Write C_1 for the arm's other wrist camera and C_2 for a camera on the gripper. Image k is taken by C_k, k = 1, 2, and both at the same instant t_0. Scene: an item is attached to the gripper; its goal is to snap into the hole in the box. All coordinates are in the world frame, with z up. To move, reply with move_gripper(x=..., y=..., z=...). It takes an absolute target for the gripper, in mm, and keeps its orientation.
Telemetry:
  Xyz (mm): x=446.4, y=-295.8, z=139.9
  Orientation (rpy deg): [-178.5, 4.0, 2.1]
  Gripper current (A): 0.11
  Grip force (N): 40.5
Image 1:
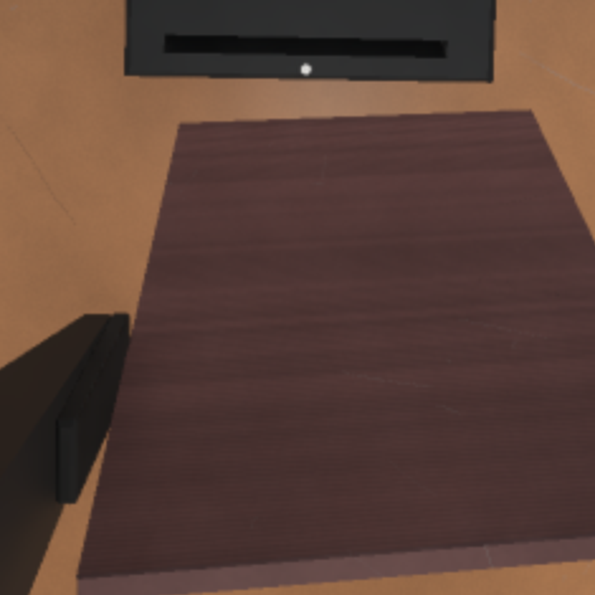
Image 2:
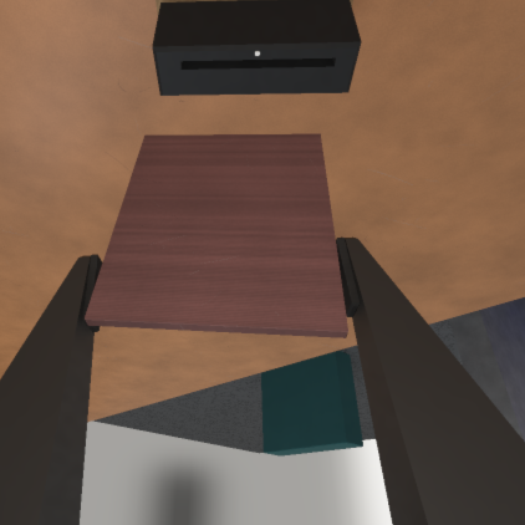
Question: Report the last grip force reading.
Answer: 40.5 N
